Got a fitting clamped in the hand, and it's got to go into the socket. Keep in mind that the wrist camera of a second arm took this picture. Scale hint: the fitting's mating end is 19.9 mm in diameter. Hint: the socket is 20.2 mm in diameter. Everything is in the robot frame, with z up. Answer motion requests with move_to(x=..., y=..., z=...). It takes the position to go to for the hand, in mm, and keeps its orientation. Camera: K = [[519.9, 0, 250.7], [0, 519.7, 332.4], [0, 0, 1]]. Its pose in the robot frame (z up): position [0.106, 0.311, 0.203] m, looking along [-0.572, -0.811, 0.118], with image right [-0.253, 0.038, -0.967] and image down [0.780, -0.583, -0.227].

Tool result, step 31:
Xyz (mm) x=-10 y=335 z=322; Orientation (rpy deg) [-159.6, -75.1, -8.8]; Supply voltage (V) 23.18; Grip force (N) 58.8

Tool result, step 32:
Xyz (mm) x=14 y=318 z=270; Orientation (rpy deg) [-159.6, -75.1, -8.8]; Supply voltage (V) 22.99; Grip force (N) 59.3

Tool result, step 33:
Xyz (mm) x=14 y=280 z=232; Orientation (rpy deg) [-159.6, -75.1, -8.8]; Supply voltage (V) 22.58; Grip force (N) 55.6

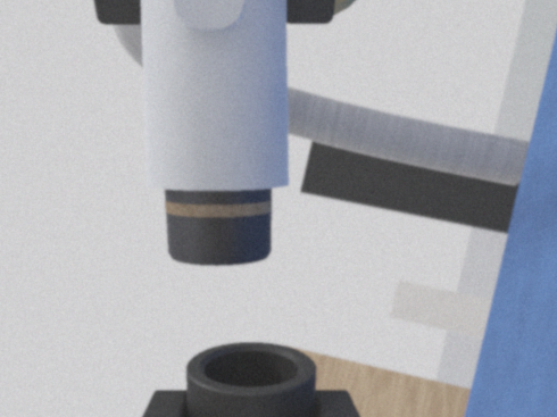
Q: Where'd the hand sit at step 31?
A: x=-10 y=335 z=322

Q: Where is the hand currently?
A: x=14 y=280 z=232
